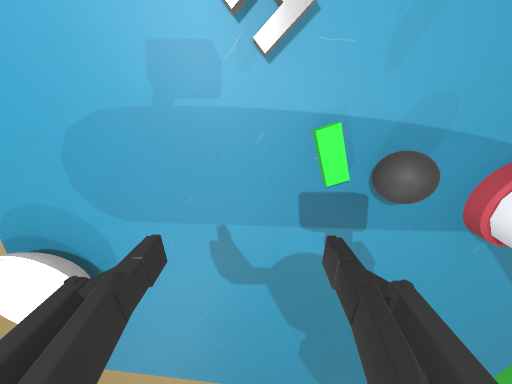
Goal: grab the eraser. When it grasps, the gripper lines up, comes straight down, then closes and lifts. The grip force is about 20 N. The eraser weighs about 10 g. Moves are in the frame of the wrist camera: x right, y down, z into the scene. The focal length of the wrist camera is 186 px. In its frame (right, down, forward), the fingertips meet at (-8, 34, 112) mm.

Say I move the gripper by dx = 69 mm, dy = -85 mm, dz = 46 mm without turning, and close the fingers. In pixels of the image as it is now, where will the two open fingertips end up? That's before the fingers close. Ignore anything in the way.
(272, 132) and (385, 132)

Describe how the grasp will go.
It's held firmly, and lifts cleanly.

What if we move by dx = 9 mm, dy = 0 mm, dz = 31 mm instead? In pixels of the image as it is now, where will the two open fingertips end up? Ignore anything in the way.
(195, 236) and (320, 237)

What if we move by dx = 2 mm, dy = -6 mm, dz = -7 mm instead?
(162, 241) and (332, 242)

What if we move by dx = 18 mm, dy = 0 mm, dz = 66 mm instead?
(217, 227) and (317, 228)

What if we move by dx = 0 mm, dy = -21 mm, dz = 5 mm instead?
(168, 212) and (320, 213)
